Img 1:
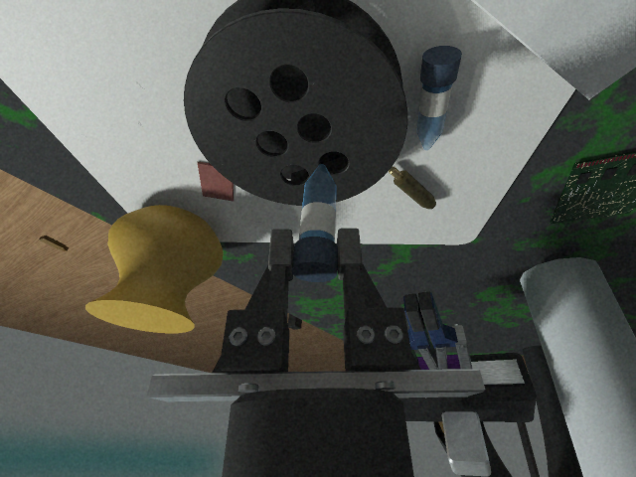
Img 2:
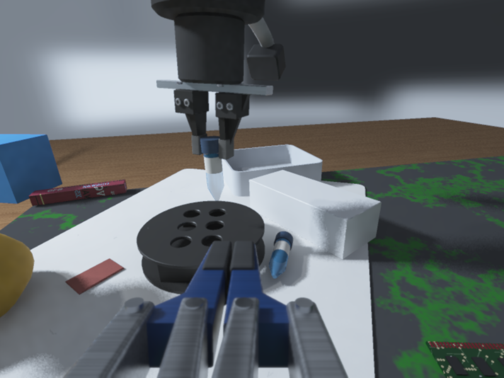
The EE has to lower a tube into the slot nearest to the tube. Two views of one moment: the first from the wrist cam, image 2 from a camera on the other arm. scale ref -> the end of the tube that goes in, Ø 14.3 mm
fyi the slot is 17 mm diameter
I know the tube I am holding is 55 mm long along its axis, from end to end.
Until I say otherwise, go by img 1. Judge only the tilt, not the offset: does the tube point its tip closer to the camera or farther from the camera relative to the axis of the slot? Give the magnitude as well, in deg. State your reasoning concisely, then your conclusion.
If it were straight, the tube would be seen about 44° from end-on
It's seen about 45° from end-on
Its back end leans 45 - 44 = 1° farther from the camera, so its tip points closer to the camera
Answer: 1° closer
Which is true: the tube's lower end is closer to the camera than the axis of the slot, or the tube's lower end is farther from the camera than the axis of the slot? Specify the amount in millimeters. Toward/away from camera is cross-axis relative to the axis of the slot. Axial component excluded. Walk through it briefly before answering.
Img 1: tip at (322, 166), slot at (314, 128)
Img 2: tip at (217, 200), slot at (214, 225)
Let g be the gap along the axis, d the offset away from img 1's camera, and s the offset to the right in img 1
s ≈ 5.2 mm
In img 1 it looks 16.3 mm out along the axis: 0.6 g + 0.8 d - 0.02 s = 16.3
In img 2 it looks 21.6 mm out along the axis: 0.87 g - 0.39 d - 0.3 s = 21.6
Solving: g = 26.8 mm, d = 0.4 mm
Answer: 0.4 mm farther
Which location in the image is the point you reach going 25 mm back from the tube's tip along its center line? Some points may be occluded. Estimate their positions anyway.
(319, 209)
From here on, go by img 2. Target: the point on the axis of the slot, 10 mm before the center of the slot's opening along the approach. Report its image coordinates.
(214, 215)
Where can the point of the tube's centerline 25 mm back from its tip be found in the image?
(214, 173)
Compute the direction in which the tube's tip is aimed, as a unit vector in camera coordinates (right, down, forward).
[0.04, 0.92, 0.39]
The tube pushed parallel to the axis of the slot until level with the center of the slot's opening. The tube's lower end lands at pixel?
(219, 226)
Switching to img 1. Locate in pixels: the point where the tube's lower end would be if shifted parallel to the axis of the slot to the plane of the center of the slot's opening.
(324, 130)
